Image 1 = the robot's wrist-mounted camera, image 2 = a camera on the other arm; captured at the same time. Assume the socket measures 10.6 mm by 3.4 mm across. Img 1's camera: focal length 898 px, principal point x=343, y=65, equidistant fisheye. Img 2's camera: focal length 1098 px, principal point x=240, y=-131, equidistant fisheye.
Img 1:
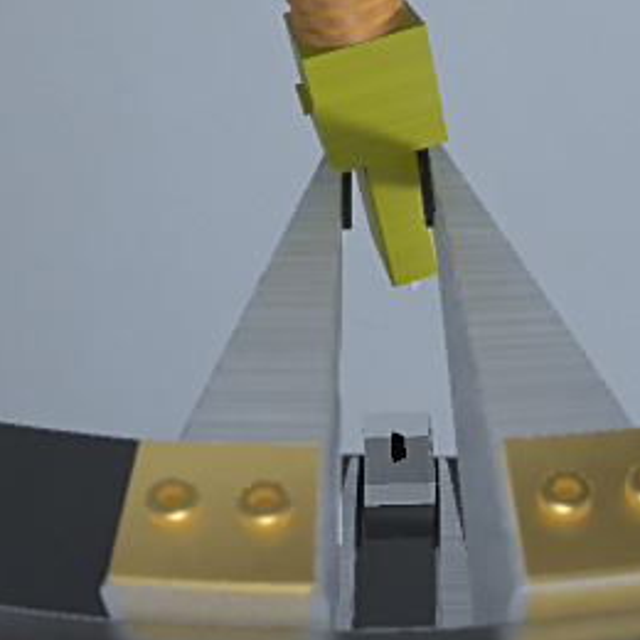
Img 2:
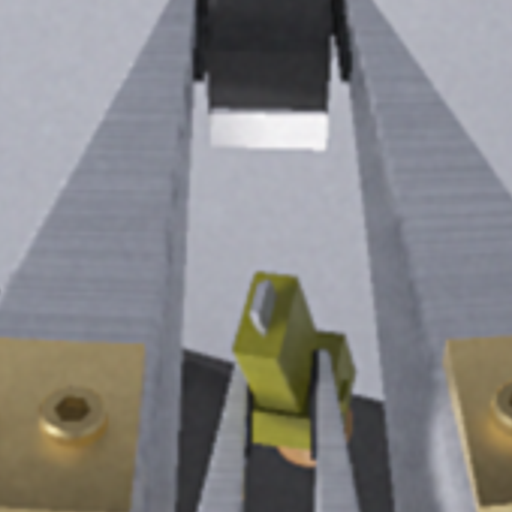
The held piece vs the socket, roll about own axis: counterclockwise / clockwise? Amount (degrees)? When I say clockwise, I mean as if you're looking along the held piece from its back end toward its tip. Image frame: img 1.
Counterclockwise, 12°

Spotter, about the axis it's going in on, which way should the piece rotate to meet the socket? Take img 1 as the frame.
Clockwise

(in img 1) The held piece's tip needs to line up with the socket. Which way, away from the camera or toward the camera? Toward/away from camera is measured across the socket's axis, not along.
Away

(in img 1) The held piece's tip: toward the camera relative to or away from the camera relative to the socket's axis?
Toward

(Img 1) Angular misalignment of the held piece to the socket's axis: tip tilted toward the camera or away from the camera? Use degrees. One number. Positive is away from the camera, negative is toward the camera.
3

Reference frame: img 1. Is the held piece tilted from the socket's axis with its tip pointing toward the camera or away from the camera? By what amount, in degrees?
Away, 3°

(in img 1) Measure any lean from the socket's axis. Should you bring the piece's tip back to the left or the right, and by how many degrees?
The left, 11°

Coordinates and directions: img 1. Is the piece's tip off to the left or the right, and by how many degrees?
The right, 11°

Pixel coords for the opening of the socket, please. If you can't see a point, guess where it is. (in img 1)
x=398, y=446

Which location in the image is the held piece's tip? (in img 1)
x=411, y=279

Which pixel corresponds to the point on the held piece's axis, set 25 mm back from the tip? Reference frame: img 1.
x=387, y=178

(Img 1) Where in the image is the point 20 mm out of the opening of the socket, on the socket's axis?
x=399, y=391

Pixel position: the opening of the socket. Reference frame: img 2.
x=269, y=82

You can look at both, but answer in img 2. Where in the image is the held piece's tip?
x=258, y=297

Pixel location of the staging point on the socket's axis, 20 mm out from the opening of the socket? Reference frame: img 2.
x=269, y=153

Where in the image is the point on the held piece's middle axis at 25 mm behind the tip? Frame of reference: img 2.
x=281, y=350

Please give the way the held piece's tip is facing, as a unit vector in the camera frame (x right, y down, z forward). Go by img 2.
[-0.20, -0.76, -0.62]

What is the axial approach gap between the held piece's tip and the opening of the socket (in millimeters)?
59.6 mm

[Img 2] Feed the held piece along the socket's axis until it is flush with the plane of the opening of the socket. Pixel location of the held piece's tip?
x=258, y=124

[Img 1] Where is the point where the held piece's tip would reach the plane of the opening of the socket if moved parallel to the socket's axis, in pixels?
x=406, y=471
